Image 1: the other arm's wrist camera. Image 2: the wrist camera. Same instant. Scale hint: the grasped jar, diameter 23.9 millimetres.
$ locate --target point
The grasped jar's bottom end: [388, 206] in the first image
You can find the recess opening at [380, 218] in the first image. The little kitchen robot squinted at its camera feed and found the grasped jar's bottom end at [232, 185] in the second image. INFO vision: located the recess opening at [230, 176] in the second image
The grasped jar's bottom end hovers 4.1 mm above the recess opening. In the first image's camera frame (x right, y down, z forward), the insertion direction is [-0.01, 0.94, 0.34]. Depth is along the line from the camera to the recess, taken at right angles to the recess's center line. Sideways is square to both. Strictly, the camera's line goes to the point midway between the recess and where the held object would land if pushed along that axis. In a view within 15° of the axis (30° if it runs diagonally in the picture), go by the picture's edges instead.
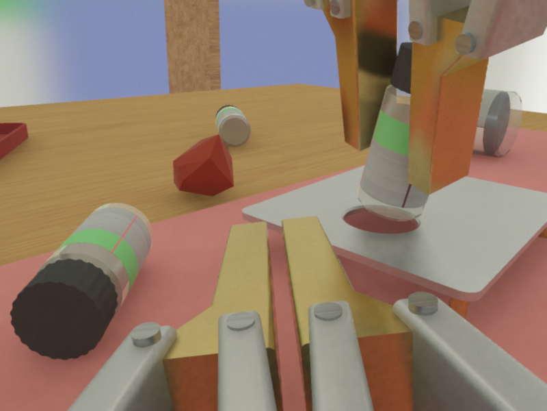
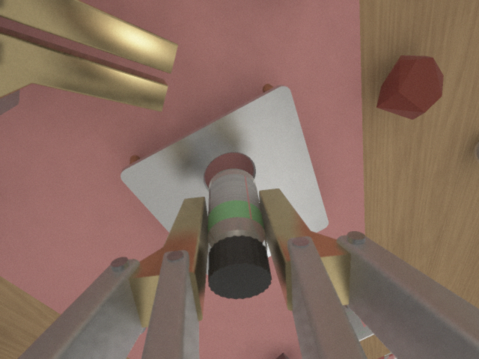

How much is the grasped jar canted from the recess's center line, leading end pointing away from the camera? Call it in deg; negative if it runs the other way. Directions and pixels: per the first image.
+7
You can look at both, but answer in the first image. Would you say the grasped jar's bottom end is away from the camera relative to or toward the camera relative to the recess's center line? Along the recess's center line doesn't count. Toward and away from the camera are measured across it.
away
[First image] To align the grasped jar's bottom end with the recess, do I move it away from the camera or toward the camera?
toward
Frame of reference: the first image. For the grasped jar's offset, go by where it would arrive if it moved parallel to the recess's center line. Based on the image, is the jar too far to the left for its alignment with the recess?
No
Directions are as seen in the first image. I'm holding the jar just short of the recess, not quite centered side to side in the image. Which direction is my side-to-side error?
Rightward.
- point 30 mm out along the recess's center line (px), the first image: [388, 136]
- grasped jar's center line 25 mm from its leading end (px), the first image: [408, 142]
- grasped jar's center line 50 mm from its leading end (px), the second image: [239, 269]
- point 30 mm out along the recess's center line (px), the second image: [247, 213]
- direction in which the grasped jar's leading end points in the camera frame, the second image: [-0.05, -0.62, 0.79]
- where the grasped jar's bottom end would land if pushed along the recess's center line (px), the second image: [230, 180]
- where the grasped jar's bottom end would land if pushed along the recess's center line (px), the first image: [387, 217]
